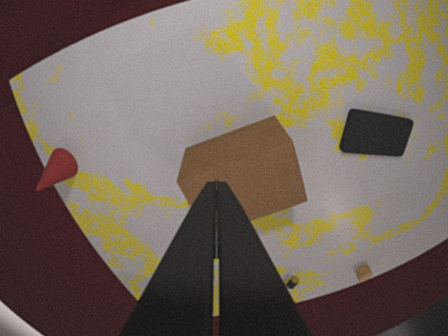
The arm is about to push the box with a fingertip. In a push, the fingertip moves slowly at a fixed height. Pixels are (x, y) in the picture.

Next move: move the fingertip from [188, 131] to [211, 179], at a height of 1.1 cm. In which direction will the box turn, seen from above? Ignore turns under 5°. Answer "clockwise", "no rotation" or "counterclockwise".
counterclockwise

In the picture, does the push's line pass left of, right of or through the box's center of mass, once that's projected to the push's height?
Left of it

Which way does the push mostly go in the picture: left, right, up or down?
down
